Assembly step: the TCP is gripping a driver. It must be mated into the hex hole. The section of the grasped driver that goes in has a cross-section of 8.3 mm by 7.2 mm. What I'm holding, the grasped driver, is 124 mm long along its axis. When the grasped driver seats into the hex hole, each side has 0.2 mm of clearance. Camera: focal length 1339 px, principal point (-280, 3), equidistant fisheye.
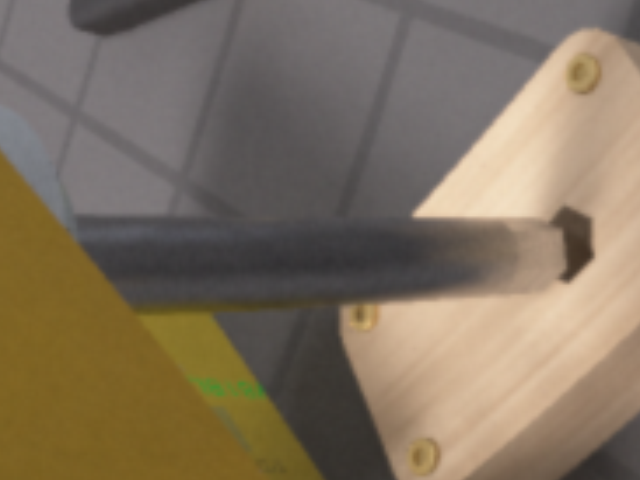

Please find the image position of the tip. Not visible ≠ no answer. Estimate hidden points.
(541, 254)
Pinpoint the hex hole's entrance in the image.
(566, 244)
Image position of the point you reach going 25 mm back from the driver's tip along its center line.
(396, 260)
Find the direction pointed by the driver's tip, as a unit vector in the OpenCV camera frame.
[0.94, 0.09, 0.32]
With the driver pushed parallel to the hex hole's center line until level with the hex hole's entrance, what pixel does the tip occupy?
(553, 256)
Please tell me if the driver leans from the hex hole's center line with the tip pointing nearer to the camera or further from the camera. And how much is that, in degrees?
4 degrees further
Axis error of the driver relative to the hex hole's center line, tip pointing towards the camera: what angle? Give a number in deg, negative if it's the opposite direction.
-4
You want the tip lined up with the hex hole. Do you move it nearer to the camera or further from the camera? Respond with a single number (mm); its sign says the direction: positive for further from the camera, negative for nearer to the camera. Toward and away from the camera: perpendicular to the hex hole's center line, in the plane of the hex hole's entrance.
-1.5
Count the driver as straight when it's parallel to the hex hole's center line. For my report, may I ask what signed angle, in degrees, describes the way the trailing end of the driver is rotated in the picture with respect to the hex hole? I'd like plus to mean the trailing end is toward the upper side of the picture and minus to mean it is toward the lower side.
-7°
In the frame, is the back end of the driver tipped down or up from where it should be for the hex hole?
down
